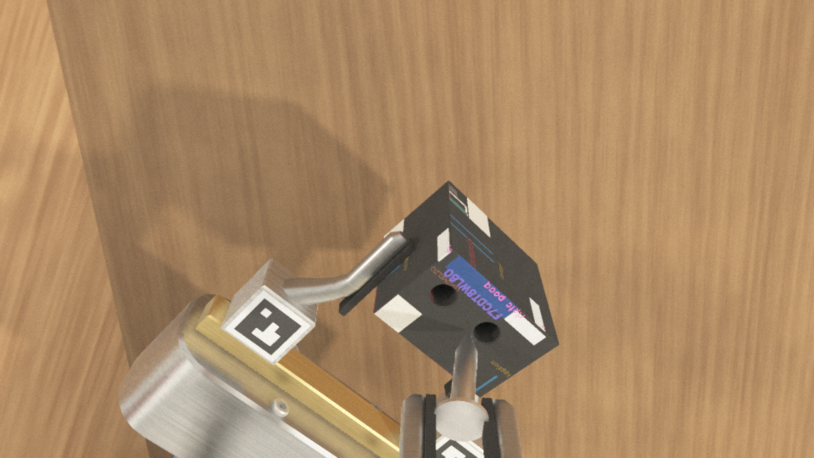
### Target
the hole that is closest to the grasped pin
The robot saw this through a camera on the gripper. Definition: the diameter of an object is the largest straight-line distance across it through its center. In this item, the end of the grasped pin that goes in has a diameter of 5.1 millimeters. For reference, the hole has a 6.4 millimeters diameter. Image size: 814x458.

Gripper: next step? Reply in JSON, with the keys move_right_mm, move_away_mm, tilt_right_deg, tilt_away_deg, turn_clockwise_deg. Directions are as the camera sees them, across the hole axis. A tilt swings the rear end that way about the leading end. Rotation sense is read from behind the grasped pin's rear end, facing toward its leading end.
{"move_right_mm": 4.3, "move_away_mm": 1.3, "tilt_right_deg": 6, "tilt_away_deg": 2, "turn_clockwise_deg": 0}
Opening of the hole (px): (486, 333)
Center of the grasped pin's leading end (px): (468, 332)
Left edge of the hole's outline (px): (473, 334)
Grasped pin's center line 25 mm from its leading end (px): (461, 408)
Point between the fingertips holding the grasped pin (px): (458, 402)
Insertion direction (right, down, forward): [0.04, -0.49, 0.87]
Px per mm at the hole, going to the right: 4.1
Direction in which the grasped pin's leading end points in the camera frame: [0.14, -0.48, 0.87]
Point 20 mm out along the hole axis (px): (493, 393)
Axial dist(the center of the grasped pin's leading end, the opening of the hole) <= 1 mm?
Yes
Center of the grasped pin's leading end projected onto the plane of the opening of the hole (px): (468, 330)
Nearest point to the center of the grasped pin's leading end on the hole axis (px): (486, 335)
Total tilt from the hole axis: 6 degrees
